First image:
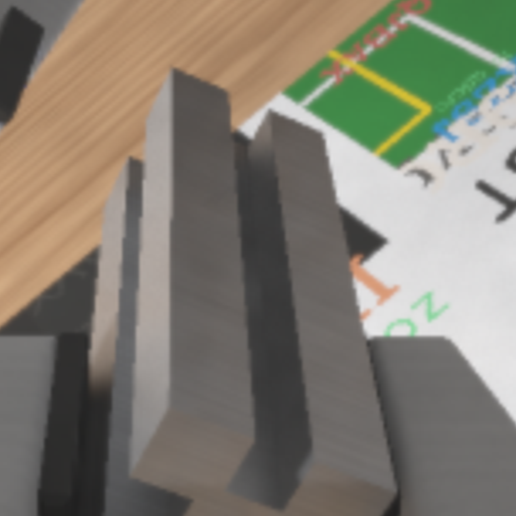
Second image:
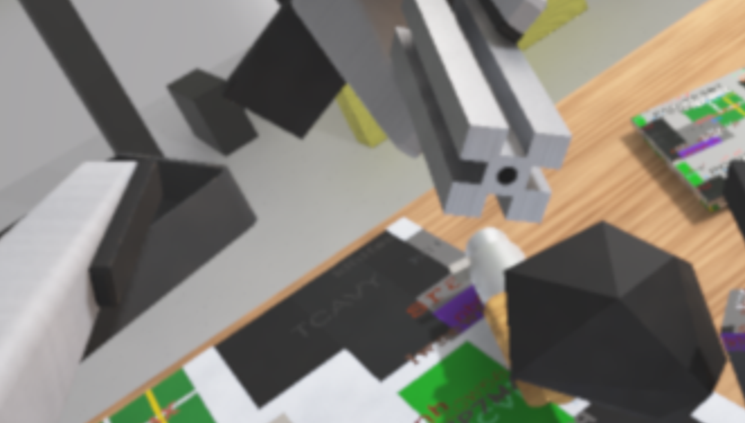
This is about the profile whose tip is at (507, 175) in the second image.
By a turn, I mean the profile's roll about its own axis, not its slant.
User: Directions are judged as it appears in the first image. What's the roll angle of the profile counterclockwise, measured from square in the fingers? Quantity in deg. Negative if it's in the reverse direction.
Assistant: -25

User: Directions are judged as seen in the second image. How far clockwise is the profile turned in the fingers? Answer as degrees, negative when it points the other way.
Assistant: -25

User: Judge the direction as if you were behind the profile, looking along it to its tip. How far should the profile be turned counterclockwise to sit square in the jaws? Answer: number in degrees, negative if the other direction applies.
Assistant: +25

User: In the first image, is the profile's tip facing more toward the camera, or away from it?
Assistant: away

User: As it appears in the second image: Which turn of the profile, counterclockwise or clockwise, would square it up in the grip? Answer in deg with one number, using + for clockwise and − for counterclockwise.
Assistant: +25
